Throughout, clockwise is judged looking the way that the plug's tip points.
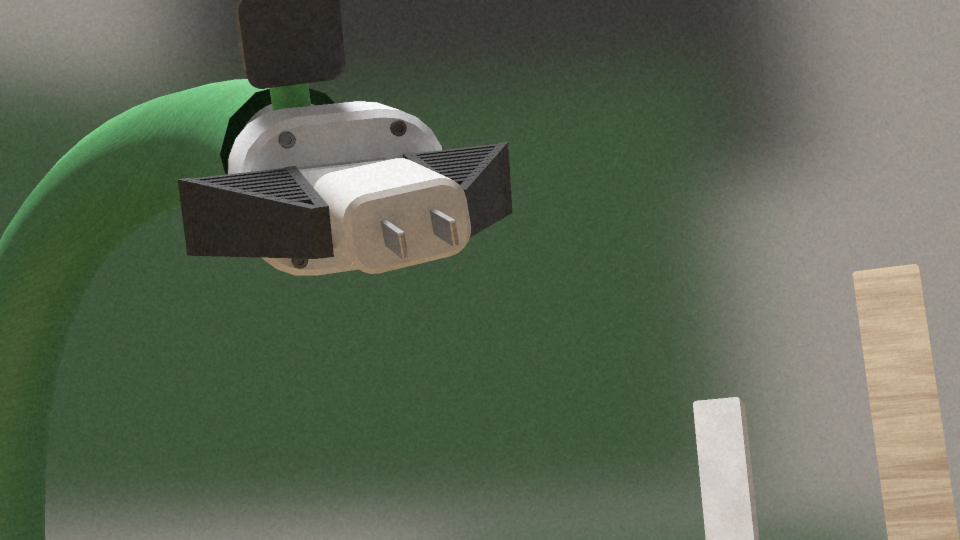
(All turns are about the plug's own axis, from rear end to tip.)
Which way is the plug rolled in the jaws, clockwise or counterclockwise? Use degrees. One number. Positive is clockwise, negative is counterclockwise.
5
